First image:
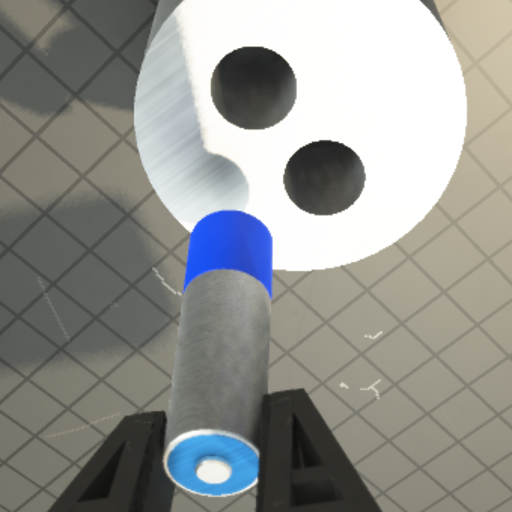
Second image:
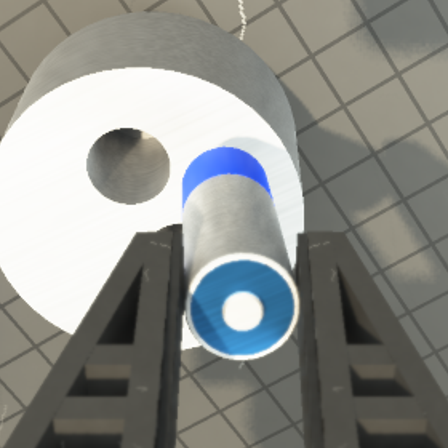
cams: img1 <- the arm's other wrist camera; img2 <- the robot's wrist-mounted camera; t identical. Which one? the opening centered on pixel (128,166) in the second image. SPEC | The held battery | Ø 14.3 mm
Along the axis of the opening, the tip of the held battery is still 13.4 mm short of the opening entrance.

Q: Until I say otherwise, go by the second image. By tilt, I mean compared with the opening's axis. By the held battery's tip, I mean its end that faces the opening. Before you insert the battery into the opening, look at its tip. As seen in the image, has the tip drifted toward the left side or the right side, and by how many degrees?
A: The left side, 2 degrees
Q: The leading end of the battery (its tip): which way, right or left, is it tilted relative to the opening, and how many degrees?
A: Left, 2°
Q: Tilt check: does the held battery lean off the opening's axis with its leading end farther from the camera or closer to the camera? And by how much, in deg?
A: 9° farther
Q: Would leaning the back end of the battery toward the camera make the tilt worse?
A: Yes
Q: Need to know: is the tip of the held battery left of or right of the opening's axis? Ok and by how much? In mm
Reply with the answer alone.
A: 16.6 mm right
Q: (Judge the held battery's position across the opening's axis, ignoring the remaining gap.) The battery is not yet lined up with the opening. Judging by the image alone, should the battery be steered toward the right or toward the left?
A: Toward the left
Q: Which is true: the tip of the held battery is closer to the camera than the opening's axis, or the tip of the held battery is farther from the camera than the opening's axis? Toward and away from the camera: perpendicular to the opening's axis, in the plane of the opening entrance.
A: closer
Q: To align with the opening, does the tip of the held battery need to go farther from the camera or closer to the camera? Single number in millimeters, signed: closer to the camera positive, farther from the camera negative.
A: -4.5
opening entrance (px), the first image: x=324, y=178
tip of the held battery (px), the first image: x=231, y=242
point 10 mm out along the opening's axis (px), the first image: x=326, y=204
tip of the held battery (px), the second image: x=224, y=188
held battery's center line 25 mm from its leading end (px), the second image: x=232, y=239
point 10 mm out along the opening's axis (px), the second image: x=123, y=191
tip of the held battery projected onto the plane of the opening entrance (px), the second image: x=225, y=154
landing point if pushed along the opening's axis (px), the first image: x=233, y=206
